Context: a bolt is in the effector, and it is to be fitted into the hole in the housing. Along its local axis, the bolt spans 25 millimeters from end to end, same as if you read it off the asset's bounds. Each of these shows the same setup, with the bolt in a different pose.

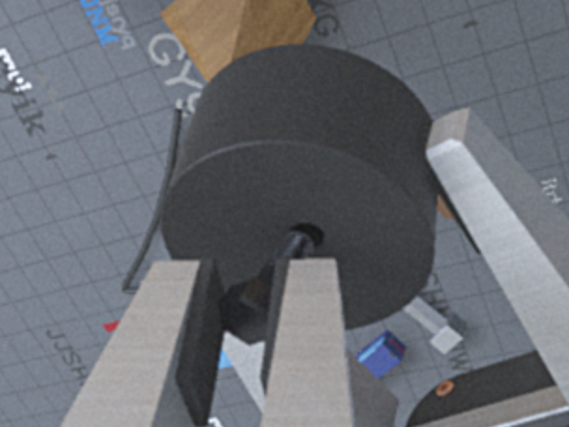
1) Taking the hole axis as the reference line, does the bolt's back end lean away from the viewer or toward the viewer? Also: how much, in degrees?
toward, 10°
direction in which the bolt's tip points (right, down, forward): [0.25, -0.60, 0.76]
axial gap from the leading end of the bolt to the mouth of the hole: 1.0 mm

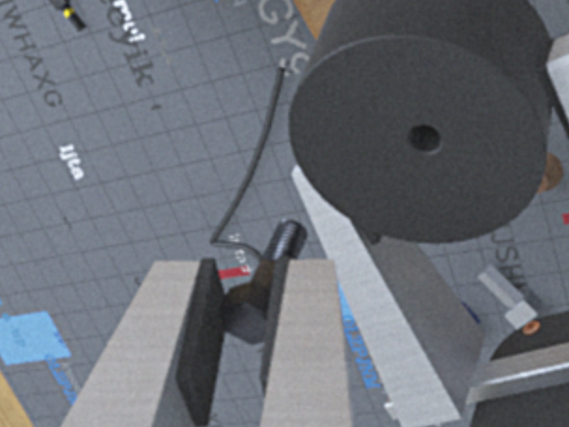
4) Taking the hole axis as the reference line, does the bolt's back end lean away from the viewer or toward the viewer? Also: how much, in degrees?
toward, 2°
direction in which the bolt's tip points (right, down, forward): [0.20, -0.72, 0.67]
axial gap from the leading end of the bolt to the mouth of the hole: 22.4 mm
